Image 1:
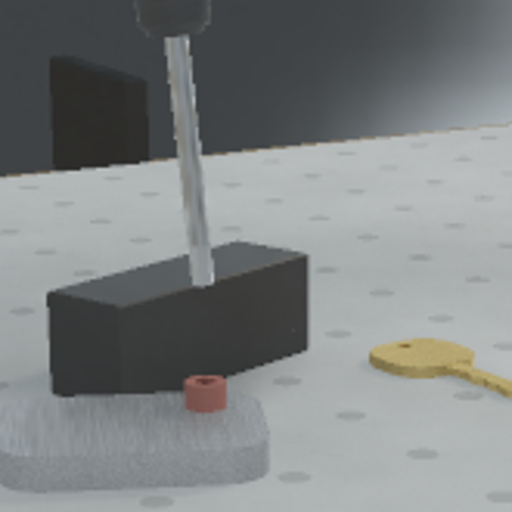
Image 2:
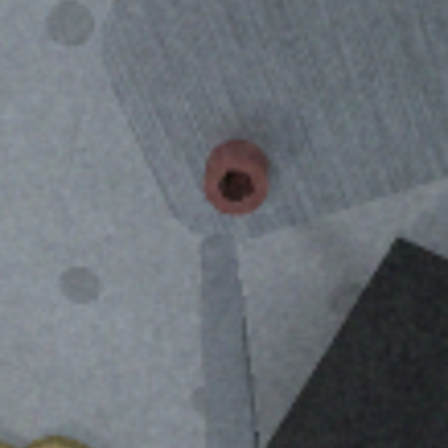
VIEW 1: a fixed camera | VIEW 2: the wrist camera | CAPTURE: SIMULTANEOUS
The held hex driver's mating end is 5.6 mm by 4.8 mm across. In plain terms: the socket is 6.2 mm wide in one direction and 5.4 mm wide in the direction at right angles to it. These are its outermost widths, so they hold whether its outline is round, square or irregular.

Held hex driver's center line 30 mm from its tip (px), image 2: (228,387)

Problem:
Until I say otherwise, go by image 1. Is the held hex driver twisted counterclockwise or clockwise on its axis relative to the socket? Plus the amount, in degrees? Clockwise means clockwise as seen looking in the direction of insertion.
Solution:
Hard to tell from this view: somewhere between 46 degrees clockwise and 15 degrees clockwise. I'd look again from closer, or from another side.
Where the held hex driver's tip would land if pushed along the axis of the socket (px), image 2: (229,169)
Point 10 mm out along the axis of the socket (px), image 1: (204,342)

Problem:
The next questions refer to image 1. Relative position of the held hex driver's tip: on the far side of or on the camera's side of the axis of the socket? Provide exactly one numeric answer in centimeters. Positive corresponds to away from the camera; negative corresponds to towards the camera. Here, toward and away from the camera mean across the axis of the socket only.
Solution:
-0.30
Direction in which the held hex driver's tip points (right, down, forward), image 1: [0.10, 0.96, 0.26]
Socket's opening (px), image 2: (235,186)
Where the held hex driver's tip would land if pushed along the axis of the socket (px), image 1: (205,384)
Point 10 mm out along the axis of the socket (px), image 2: (231,214)
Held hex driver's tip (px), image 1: (203,284)

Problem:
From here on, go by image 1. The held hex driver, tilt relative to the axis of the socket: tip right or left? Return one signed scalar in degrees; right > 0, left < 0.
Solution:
+5

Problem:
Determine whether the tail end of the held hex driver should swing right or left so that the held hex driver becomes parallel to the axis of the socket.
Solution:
Right

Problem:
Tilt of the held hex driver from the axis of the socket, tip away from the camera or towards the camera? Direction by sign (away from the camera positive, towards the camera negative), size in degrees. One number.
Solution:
-4

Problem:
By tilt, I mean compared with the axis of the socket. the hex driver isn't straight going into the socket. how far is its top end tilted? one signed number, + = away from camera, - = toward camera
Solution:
+4°
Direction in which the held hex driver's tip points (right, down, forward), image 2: [-0.13, -0.54, 0.83]
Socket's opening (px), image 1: (205,381)
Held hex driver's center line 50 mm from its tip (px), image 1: (181,81)
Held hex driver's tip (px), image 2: (218,248)
